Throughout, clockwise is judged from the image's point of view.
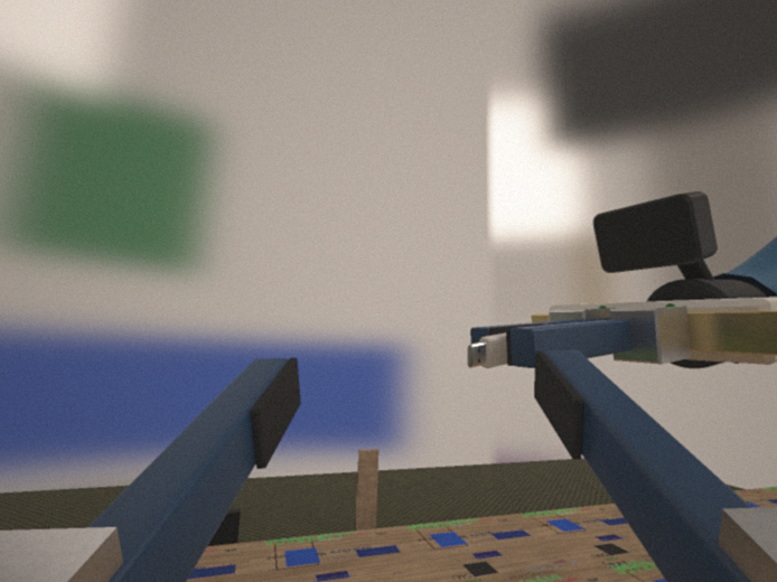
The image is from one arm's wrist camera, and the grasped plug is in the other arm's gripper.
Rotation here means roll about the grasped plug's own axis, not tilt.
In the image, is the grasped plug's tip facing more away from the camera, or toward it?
toward
